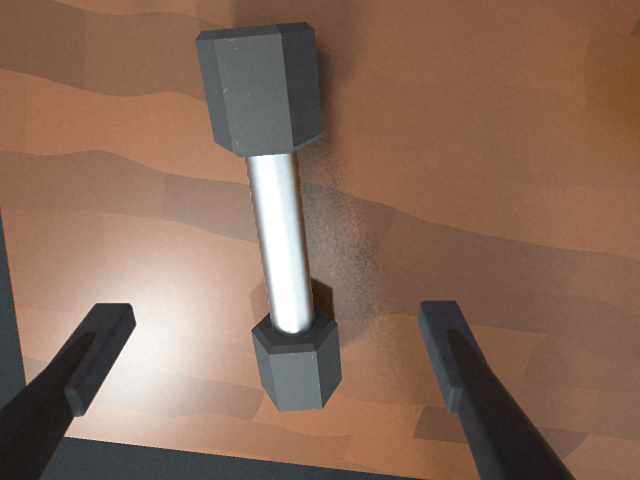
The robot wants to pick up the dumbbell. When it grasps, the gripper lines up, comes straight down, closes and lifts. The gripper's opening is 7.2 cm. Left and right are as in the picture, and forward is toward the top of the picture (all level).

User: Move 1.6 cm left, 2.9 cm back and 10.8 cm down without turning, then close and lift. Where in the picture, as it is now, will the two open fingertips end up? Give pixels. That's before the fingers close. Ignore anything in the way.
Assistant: (193, 230) and (335, 229)

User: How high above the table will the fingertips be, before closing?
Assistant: 1.6 cm

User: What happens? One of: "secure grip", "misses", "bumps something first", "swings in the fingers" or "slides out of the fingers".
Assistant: secure grip

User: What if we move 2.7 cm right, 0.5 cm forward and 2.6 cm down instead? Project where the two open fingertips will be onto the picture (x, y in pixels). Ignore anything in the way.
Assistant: (252, 247) and (489, 245)

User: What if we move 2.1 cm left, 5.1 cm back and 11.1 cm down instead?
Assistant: (190, 266) and (324, 265)

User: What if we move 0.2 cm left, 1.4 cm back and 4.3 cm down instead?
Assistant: (181, 273) and (382, 271)
